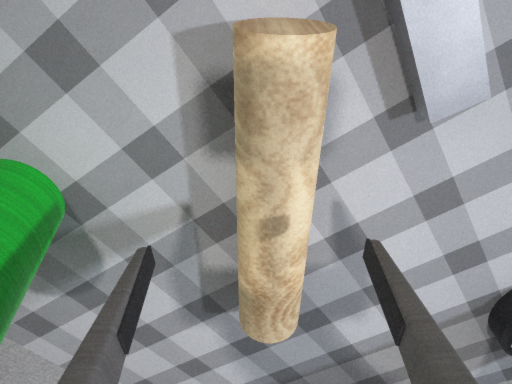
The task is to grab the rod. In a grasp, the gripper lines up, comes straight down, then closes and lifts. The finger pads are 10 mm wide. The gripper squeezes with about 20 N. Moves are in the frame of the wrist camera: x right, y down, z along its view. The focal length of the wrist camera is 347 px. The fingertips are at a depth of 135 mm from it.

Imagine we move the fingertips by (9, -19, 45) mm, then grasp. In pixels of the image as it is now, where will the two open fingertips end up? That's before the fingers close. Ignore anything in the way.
(196, 203) and (353, 197)

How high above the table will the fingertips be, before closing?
22 mm

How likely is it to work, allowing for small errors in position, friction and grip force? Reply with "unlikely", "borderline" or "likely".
likely

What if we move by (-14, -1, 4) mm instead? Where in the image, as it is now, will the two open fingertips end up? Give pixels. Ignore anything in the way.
(121, 249) and (326, 243)

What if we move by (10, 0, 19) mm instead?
(189, 246) and (374, 240)
